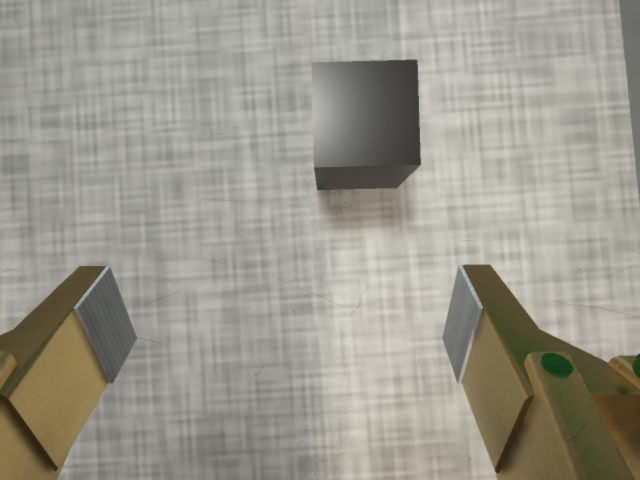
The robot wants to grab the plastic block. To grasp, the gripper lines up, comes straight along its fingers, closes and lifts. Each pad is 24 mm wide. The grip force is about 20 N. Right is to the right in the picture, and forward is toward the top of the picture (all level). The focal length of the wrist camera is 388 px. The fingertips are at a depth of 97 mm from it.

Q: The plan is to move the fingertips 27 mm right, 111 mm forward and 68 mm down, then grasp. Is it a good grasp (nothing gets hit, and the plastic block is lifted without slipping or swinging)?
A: No
